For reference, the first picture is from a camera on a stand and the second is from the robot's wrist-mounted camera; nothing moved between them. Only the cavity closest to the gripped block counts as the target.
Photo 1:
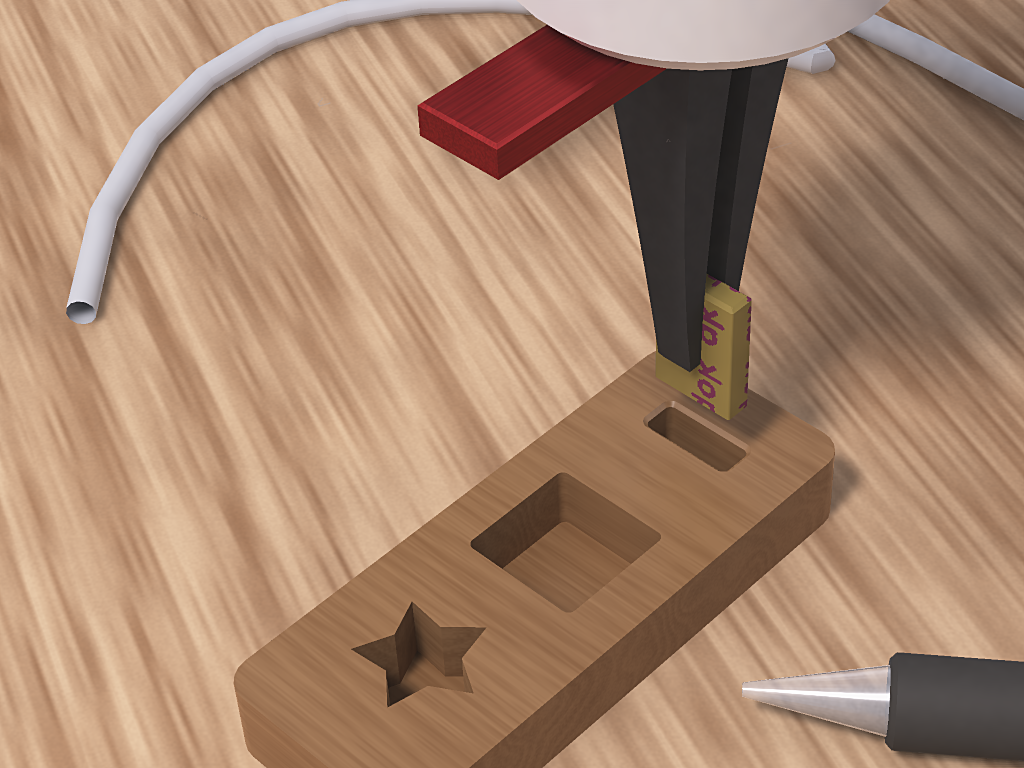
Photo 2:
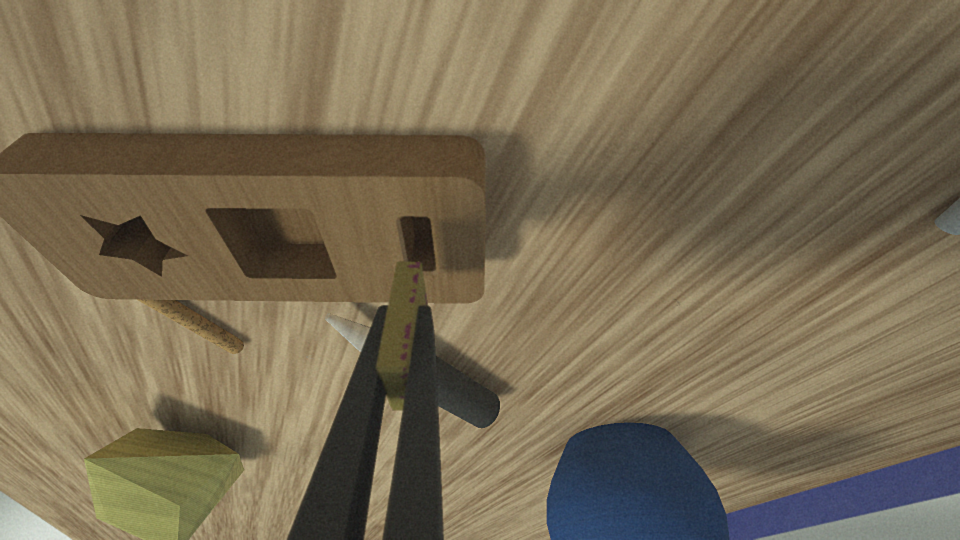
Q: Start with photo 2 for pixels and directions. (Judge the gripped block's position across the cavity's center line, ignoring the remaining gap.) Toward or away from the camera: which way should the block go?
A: Toward the camera

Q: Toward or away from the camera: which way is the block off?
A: Away from the camera

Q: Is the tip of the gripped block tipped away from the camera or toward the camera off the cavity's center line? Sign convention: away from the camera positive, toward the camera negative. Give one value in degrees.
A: 0
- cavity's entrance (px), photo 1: (696, 435)
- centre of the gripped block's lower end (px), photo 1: (700, 393)
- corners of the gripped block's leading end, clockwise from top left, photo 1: (658, 379), (674, 367), (743, 408), (728, 420)
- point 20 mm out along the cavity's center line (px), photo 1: (698, 349)
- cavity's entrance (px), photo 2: (418, 247)
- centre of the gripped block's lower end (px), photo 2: (413, 285)
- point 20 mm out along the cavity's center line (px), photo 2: (407, 320)
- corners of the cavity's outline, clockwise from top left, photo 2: (398, 218), (429, 218), (436, 273), (409, 273)
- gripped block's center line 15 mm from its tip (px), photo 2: (404, 345)
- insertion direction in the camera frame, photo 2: [0.02, -0.75, 0.66]
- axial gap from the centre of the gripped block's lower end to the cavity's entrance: 10.4 mm
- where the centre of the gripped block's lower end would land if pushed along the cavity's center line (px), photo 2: (419, 250)
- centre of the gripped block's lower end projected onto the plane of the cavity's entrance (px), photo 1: (699, 437)
